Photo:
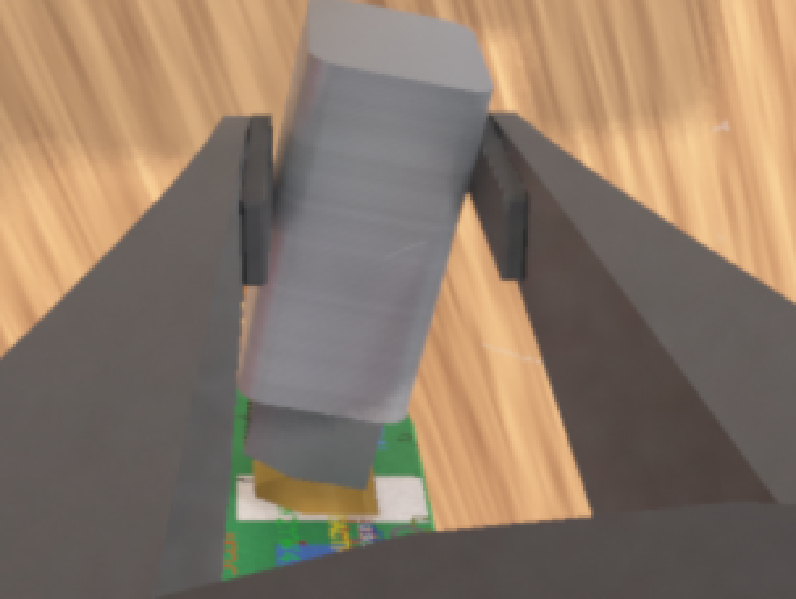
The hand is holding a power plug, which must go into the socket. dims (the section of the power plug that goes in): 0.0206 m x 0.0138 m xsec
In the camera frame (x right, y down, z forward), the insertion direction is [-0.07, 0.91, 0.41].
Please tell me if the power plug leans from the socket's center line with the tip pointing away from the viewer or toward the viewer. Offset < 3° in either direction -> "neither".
neither
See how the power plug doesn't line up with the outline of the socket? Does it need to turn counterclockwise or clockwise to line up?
counterclockwise
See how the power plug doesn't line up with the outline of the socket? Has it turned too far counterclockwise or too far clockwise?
clockwise
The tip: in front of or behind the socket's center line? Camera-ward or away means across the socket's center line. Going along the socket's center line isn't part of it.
in front
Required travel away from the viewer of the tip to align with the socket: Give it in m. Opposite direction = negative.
0.003
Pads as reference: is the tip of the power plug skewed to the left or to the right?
left
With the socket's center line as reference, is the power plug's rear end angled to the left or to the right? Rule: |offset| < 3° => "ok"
right
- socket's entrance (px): (313, 460)
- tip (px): (304, 428)
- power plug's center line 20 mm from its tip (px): (340, 278)
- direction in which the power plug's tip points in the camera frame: [-0.21, 0.89, 0.40]
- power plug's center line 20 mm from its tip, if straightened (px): (314, 275)
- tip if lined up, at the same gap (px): (316, 413)
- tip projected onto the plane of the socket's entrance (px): (301, 476)
